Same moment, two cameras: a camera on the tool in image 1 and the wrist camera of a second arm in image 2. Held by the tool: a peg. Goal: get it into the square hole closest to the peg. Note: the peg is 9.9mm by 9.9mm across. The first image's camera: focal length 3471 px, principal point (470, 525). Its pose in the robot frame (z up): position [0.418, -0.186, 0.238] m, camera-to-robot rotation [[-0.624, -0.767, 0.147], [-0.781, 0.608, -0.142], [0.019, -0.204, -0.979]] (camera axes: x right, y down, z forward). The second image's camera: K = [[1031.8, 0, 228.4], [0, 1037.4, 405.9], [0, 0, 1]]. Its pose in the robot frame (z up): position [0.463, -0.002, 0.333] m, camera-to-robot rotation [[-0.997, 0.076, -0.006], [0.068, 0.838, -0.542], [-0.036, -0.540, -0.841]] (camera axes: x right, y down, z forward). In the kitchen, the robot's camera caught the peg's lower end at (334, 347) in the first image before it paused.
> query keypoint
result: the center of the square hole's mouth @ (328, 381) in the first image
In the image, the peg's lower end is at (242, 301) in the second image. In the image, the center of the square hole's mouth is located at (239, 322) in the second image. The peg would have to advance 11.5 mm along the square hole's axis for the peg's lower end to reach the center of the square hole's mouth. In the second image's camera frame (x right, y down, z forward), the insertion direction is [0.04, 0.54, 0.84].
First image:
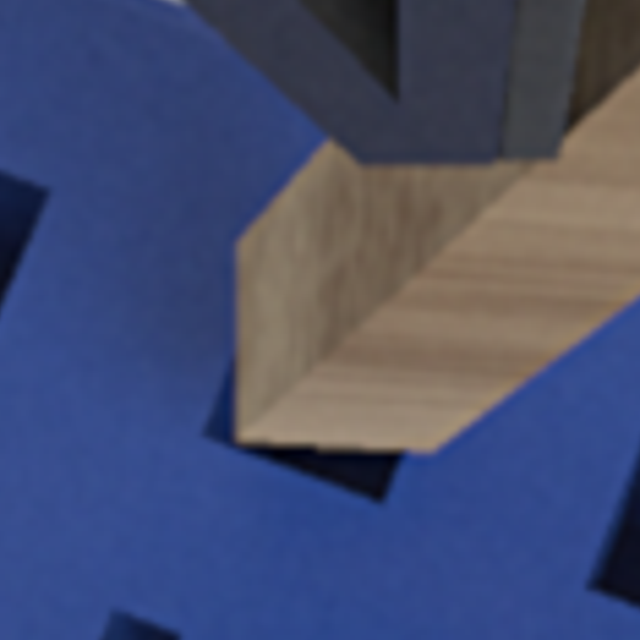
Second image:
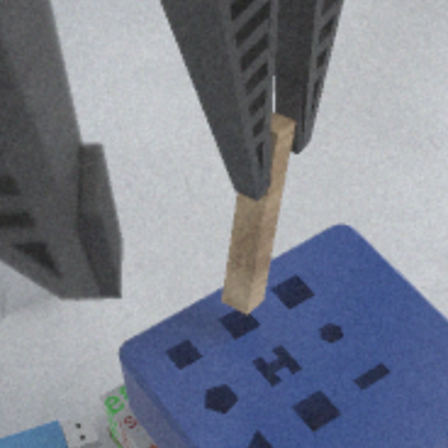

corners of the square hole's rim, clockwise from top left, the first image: (272, 259), (454, 327), (384, 506), (200, 436)
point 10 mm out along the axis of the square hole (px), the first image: (323, 332)
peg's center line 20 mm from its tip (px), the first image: (458, 233)
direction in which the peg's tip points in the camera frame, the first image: [-0.31, 0.20, 0.93]
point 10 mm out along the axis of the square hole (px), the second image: (238, 303)
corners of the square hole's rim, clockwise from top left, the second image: (217, 319), (243, 305), (261, 325), (235, 340)
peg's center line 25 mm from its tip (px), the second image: (253, 235)
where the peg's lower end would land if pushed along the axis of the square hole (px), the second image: (243, 322)
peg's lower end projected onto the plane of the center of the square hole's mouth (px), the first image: (338, 403)
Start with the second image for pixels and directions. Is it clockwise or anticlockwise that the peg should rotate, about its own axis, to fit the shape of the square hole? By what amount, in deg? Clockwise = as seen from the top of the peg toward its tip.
21.7° clockwise
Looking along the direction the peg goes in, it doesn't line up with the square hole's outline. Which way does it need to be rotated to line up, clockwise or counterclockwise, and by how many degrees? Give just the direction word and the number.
clockwise 21.7
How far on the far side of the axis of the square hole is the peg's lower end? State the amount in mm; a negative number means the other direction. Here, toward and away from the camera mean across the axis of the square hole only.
-0.2
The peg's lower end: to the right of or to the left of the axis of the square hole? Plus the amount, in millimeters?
1.3 mm right
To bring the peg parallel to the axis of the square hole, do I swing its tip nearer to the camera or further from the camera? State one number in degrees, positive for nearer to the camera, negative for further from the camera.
-14.1
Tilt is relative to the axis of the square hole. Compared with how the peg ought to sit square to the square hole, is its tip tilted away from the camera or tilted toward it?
Toward it
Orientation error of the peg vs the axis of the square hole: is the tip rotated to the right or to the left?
left
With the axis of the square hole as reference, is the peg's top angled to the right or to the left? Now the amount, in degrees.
9.4° right
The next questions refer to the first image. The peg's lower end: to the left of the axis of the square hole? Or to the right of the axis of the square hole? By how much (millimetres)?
0.6 mm right
